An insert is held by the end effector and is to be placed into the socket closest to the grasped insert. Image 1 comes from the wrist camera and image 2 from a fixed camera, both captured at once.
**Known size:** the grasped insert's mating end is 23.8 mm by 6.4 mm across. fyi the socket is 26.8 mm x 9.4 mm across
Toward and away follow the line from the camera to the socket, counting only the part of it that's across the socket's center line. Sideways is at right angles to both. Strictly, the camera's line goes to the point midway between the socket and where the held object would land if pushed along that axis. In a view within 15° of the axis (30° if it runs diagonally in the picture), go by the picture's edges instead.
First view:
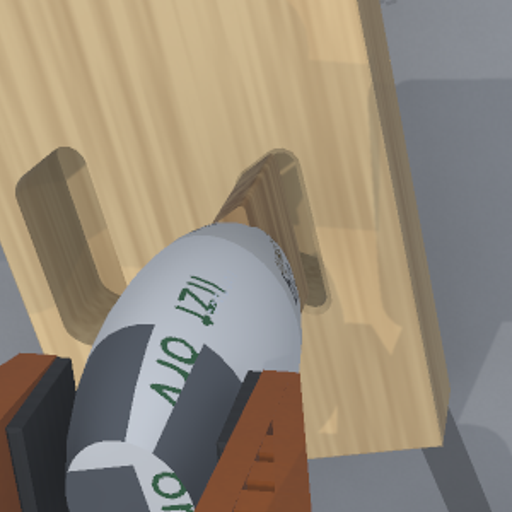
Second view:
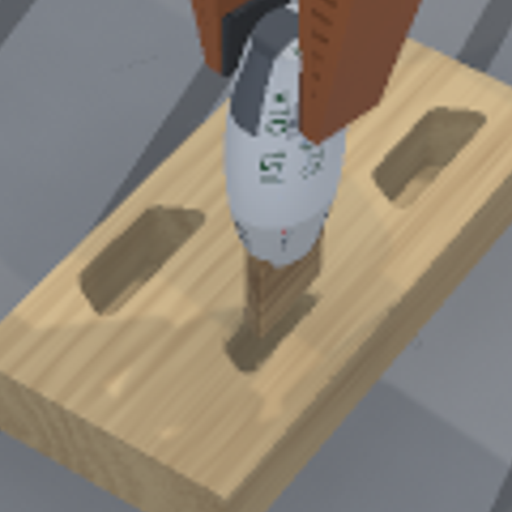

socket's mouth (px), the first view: (282, 236)
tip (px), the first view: (273, 227)
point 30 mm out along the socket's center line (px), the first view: (242, 319)
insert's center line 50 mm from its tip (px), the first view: (196, 382)
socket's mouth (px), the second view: (267, 323)
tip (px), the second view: (278, 300)
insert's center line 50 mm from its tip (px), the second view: (286, 133)
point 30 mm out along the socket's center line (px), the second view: (271, 228)
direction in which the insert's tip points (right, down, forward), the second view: [-0.06, 0.67, 0.74]
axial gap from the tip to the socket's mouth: 4.6 mm
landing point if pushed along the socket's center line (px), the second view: (278, 314)
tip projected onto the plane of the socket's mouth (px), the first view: (279, 216)
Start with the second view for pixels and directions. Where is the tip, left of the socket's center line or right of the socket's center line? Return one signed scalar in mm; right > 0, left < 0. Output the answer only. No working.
2.2
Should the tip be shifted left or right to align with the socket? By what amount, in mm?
left, 2.2 mm
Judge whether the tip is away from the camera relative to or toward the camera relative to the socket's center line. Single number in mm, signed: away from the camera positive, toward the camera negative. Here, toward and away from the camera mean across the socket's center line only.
2.7
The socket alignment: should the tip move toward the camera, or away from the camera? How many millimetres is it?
toward, 2.7 mm
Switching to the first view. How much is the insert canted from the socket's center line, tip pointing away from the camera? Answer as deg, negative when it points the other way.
0
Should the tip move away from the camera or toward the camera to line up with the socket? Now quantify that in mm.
away, 3.0 mm
